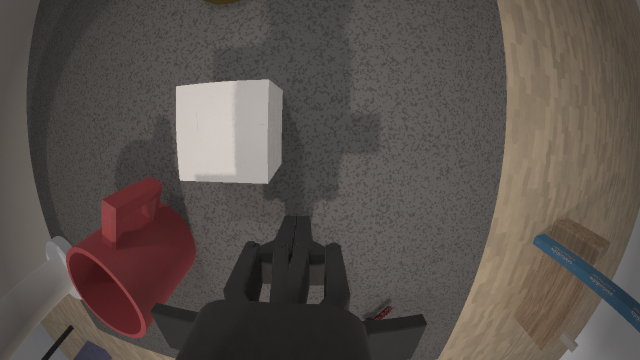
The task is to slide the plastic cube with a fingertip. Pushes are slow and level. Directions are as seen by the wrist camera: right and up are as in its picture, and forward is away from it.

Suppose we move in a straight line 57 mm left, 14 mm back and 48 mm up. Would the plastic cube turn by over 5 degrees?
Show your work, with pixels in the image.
The push goes from (297, 229) to (208, 155).
In the image, it goes mostly left.
The center of mass is at (234, 129). Projected to the push's height, it's at (241, 128).
The push's line passes below the center of mass.
Pushing left, below the center of mass, turns it clockwise.
Answer: Yes

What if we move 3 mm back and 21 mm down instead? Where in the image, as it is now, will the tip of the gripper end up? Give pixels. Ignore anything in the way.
(297, 260)

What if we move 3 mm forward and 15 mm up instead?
(297, 206)
